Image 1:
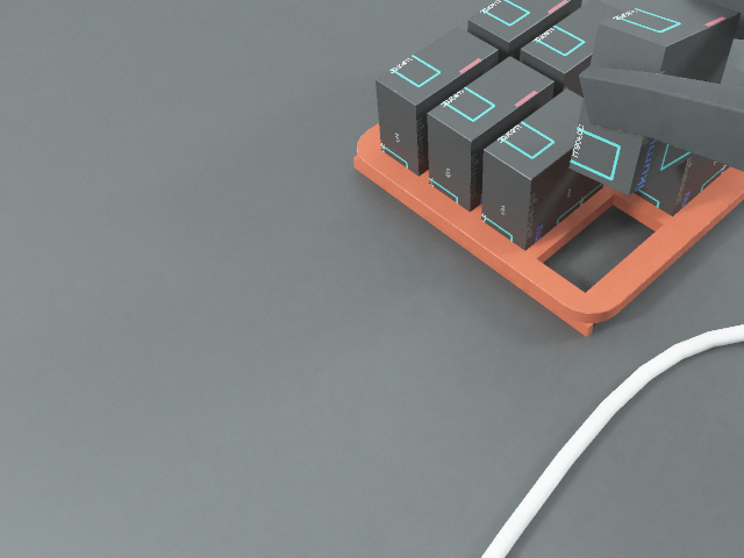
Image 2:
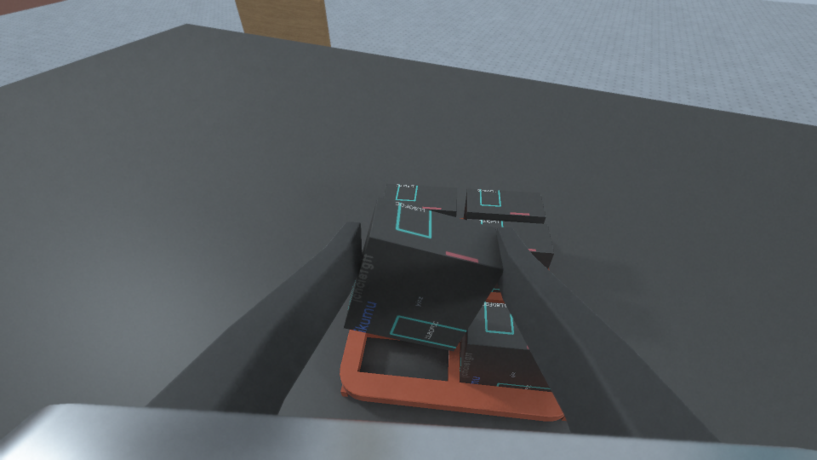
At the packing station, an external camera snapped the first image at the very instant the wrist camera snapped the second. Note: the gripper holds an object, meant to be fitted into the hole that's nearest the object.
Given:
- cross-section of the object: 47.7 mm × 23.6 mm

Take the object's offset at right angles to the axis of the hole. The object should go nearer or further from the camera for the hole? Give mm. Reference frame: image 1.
Further, 3.9 mm.

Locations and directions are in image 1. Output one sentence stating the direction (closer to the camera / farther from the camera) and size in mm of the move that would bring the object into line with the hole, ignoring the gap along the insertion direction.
Move it 3.9 mm farther from the camera.

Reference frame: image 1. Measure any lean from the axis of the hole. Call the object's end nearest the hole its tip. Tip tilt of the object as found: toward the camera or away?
As found, the tip is tilted 17° toward the camera.

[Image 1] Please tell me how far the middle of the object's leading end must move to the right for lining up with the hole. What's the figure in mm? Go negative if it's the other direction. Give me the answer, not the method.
-6.9

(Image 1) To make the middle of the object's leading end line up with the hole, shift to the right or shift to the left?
left

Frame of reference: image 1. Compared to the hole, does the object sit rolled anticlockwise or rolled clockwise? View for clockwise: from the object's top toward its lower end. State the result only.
anticlockwise

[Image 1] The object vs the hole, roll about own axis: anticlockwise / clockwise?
anticlockwise
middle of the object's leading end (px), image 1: (636, 160)
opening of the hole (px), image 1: (600, 241)
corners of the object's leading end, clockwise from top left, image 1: (568, 168), (642, 128), (700, 152), (628, 196)
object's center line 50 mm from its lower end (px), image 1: (671, 21)
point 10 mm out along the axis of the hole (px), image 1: (603, 224)
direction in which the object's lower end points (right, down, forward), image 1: [-0.06, 0.81, 0.58]
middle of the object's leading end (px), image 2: (401, 317)
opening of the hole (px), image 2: (405, 355)
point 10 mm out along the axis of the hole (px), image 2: (404, 345)
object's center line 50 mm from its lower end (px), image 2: (437, 234)
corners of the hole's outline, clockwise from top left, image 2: (365, 331), (449, 339), (448, 381), (357, 371)
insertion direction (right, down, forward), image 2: [0.01, 0.72, 0.70]
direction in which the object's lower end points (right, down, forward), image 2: [-0.27, 0.75, 0.61]
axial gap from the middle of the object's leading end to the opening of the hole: 49.2 mm
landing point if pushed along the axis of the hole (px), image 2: (403, 368)
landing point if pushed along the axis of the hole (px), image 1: (617, 251)
